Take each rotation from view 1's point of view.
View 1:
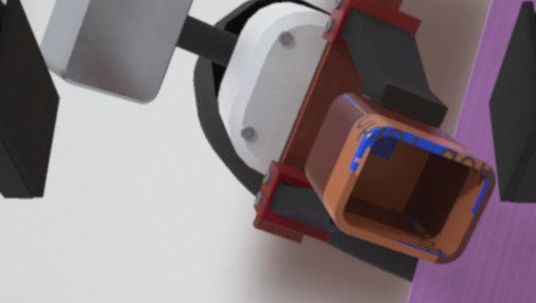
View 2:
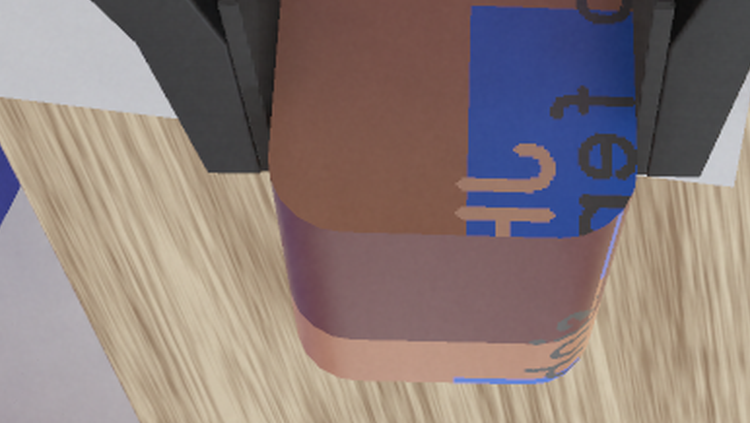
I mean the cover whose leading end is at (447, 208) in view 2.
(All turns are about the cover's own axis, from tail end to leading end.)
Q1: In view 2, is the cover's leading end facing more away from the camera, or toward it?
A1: away
